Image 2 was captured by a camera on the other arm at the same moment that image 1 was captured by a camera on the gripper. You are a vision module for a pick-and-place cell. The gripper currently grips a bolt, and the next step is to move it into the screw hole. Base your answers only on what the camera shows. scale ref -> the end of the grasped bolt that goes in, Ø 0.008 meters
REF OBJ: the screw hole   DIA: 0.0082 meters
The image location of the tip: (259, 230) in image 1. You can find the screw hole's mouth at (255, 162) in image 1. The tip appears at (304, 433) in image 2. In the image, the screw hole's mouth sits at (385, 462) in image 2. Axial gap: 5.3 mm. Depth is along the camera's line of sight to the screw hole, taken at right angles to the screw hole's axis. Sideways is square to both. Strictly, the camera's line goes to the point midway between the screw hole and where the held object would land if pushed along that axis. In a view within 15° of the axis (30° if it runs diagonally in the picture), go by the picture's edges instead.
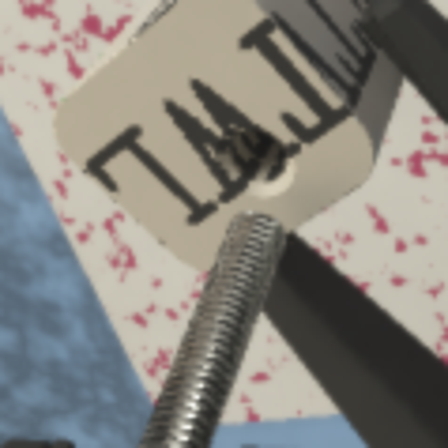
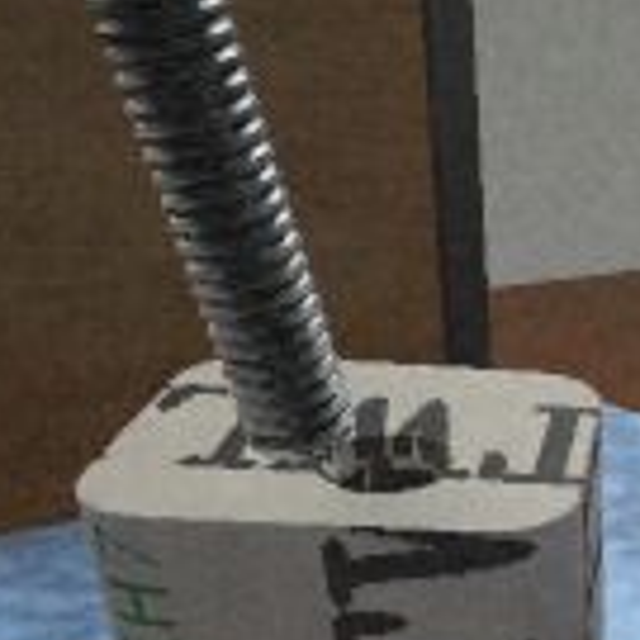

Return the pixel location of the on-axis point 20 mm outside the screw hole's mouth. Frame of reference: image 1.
(213, 241)
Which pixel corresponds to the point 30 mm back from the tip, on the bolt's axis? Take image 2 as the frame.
(159, 5)
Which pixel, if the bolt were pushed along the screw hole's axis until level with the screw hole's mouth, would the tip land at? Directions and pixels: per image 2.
(313, 496)
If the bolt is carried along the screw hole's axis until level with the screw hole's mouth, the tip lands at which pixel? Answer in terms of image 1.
(268, 210)
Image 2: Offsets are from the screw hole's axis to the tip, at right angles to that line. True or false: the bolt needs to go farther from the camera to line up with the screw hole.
True
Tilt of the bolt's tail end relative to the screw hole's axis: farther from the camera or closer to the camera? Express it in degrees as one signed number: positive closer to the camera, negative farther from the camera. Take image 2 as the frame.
4
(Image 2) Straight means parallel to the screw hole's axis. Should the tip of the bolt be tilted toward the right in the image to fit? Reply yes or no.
no
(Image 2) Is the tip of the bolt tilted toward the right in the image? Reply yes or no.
yes
